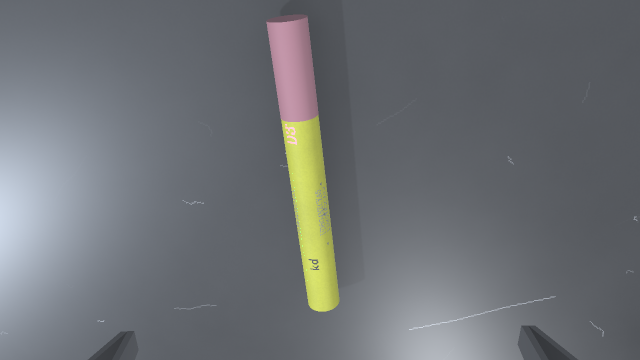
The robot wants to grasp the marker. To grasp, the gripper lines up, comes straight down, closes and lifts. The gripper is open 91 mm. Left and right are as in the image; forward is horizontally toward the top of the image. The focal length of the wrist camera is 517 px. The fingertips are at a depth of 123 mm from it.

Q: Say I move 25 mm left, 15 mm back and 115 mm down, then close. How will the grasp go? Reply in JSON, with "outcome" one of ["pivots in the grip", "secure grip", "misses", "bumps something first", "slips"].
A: {"outcome": "secure grip"}

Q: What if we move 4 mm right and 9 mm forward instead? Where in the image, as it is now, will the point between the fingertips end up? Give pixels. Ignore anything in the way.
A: [346, 306]

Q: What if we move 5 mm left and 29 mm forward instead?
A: [303, 234]
